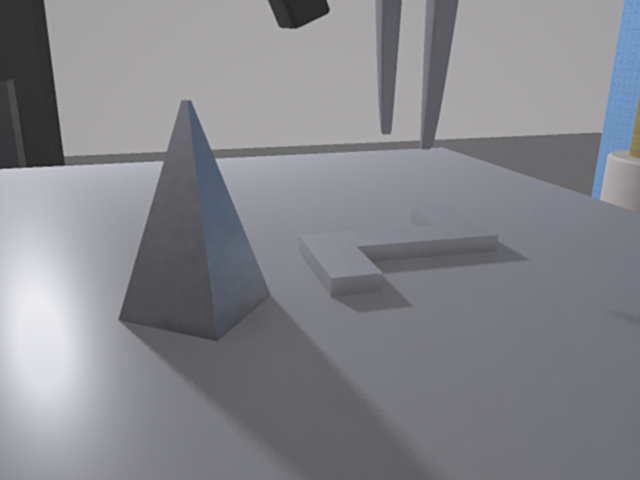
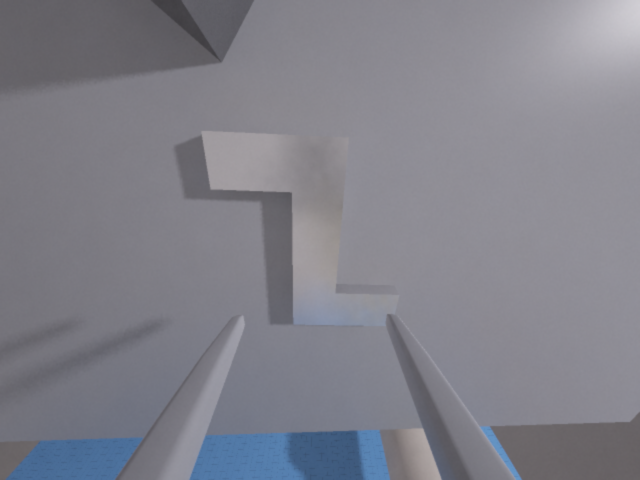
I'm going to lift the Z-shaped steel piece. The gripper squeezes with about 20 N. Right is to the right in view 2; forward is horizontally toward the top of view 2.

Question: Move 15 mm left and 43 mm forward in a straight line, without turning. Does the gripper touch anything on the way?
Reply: No
